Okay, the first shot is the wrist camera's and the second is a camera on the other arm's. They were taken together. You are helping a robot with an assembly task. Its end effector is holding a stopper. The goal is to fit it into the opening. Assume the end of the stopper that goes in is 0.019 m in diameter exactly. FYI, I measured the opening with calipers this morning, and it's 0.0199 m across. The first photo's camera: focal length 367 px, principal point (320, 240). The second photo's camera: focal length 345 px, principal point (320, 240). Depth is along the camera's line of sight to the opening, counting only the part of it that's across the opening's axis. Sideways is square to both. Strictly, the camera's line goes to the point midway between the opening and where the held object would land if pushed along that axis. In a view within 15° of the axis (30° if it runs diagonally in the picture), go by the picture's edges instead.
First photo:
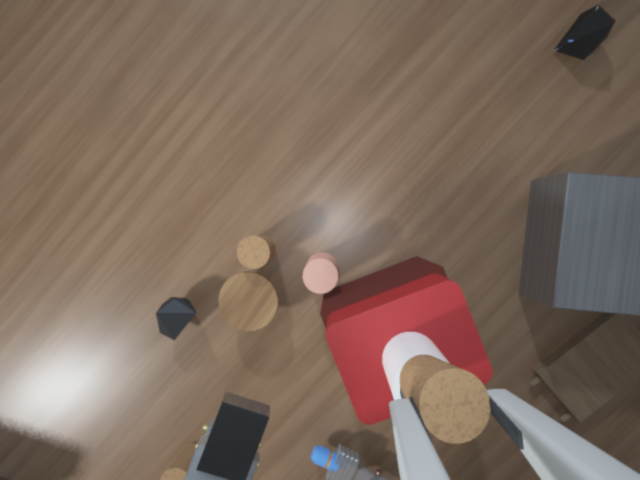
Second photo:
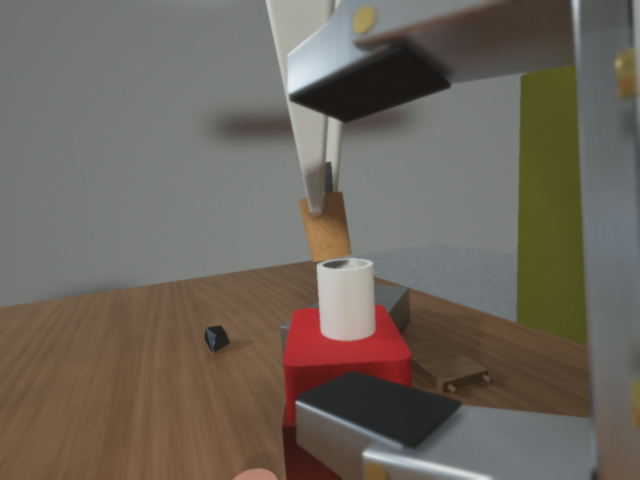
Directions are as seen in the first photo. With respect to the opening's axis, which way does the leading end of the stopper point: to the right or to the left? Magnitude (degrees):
left, 8 degrees

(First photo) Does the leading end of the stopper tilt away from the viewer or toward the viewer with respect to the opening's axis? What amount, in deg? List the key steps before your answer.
Leading end at (424, 380)
20 mm back along its center line: (445, 397)
If it were straight, that would be at (440, 408)
The difference has a component of 7.5 px toward the viewer
At about 3.3 px/mm, that's 7.5 / 3.3 = 2.3 mm
Its tail end leans asin(2.3 / 20) = 7° that way, so its leading end points away from the viewer
Final answer: away, 7 degrees

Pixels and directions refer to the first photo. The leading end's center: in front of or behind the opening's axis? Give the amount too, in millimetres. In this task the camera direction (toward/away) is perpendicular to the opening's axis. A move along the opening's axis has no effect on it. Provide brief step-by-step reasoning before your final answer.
The first photo: leading end at (424, 380), opening at (427, 390)
The second photo: leading end at (332, 257), opening at (344, 264)
Let g be the gap along the axis, d the offset away from the first photo's camera, and s the offset to the right in the first photo
s ≈ 0.8 mm
In the first photo it looks -3.3 mm out along the axis: 0.46 g + 0.89 d - 0.01 s = -3.3
In the second photo it looks 3.1 mm out along the axis: 0.98 g + 0.04 d + 0.2 s = 3.1
Solving: g = 3.2 mm, d = -5.4 mm
Final answer: in front, 5.4 mm
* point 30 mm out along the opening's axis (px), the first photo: (453, 439)
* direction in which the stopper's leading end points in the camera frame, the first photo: [-0.03, 0.12, 0.99]
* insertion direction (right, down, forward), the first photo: [0.04, -0.05, 1.00]
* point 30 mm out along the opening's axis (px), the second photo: (341, 196)
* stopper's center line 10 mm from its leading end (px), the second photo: (327, 235)
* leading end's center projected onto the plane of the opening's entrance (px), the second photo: (332, 264)
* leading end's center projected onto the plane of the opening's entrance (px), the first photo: (422, 376)
